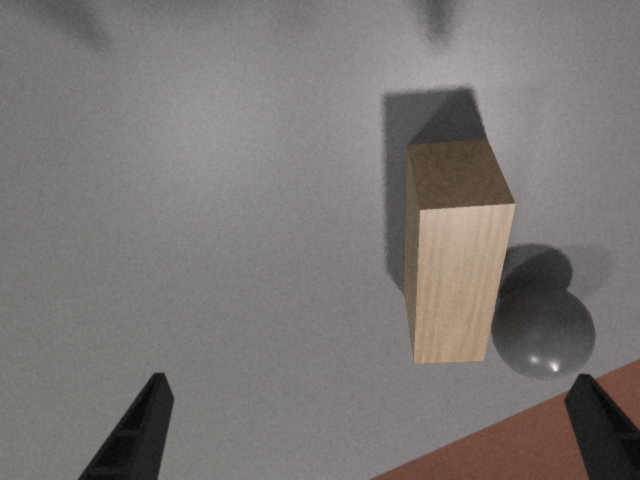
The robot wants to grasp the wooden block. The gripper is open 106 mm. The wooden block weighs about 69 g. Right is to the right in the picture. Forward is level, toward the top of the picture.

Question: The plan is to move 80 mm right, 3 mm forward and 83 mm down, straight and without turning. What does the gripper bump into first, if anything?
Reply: The wooden block
